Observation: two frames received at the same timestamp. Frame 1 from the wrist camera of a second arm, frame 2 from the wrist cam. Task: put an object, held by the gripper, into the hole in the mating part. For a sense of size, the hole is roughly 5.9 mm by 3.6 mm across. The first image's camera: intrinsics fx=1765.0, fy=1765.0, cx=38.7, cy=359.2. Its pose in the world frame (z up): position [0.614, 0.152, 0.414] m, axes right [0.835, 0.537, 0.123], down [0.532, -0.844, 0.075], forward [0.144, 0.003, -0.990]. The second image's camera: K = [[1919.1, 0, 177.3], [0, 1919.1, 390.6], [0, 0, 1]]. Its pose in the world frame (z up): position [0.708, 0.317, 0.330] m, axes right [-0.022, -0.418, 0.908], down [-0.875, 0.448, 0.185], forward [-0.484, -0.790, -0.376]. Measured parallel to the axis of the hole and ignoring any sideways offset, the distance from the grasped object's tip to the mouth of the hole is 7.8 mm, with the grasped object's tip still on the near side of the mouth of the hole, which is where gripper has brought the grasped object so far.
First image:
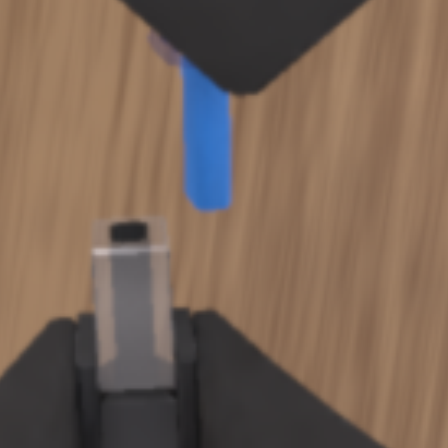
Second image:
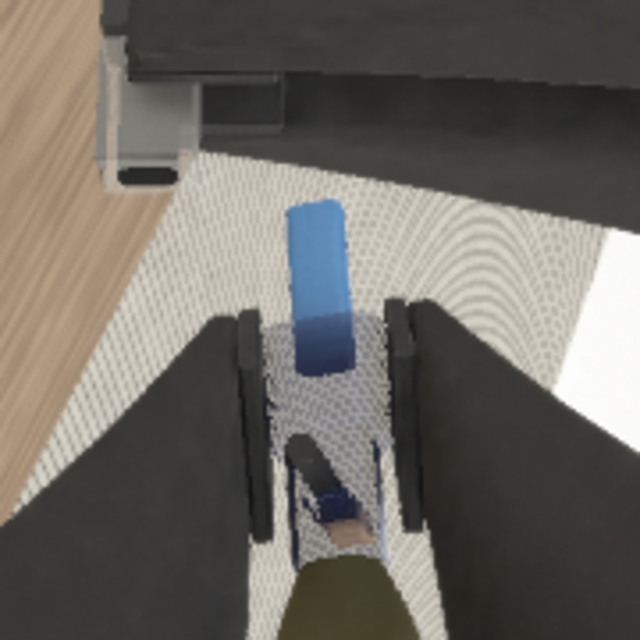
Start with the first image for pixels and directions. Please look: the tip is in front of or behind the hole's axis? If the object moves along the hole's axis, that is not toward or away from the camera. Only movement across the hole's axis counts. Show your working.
The first image: tip at [207, 199], hole at [129, 231]
The second image: tip at [314, 209], hole at [147, 177]
Let g be the gap along the axis, d the offset away from the first image's camera, and s the offset to the right in the first image
s ≈ 6.8 mm
In the first image it looks 2.2 mm out along the axis: 0.95 g + 0.32 d - 0.01 s = 2.2
In the second image it looks 14.9 mm across the axis (right is positive): -0.99 d - 0.11 s = 14.9
Solving: g = 7.7 mm, d = -15.8 mm
Answer: In front

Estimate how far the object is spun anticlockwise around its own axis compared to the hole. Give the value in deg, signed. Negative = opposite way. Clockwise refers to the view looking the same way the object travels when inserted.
12

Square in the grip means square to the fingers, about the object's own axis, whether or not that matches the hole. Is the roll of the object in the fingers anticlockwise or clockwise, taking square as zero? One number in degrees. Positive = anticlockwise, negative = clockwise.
12

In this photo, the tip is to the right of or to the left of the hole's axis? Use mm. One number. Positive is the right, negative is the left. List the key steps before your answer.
Tip at [207, 199], hole at [129, 231]
Gap along the axis ≈ 7.8 mm
Pushed straight in, it lands at [211, 289]
Its miss has a component of 79.1 px to the right
Scale that way ≈ 11.62 px/mm
Offset = 79.1 / 11.62 = 6.8 mm
Answer: 6.8
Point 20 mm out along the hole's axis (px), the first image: [117, 12]
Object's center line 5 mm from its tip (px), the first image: [206, 140]
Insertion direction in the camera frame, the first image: [0.07, 0.92, 0.39]
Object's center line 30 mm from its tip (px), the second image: [337, 525]
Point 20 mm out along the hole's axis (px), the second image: [142, 370]
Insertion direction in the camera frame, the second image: [0.02, -0.91, 0.40]
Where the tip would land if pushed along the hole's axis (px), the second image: [313, 134]

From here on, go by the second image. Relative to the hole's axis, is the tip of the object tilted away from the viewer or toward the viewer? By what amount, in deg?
Away, 1 degree

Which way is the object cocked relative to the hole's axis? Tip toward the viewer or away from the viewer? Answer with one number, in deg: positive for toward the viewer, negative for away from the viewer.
-1
